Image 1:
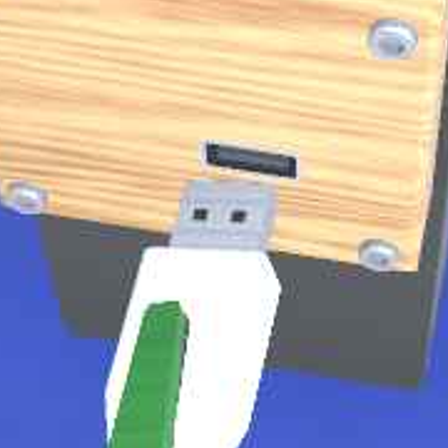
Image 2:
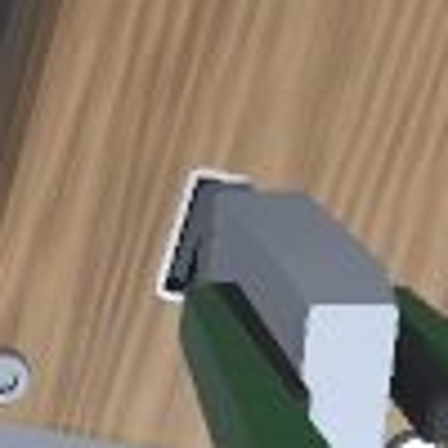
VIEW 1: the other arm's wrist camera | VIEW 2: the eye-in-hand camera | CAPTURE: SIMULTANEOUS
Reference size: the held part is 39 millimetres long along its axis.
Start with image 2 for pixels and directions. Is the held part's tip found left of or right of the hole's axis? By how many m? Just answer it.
0.000 m

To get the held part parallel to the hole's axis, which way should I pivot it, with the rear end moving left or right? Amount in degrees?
2° right

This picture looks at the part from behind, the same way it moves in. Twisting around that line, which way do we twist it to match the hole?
Clockwise.

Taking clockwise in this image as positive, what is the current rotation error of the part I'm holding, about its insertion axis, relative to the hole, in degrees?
-12°

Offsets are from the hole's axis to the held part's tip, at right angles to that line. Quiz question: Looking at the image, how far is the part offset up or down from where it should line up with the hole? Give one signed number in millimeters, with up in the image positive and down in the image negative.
+1 mm

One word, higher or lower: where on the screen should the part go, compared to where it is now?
lower
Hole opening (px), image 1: (250, 160)
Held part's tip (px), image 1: (233, 190)
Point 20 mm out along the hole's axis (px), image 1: (219, 283)
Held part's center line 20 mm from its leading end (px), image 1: (200, 318)
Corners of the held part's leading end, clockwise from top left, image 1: (185, 178), (271, 181), (279, 201), (195, 198)
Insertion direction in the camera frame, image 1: [0.17, -0.88, 0.44]
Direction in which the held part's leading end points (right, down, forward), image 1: [0.18, -0.90, 0.40]
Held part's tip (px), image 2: (221, 241)
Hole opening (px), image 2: (202, 238)
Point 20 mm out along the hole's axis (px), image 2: (262, 303)
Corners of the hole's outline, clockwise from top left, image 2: (197, 174), (244, 184), (207, 299), (162, 290)
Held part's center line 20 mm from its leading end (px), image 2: (276, 306)
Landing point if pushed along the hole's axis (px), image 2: (206, 225)
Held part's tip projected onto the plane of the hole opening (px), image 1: (241, 159)
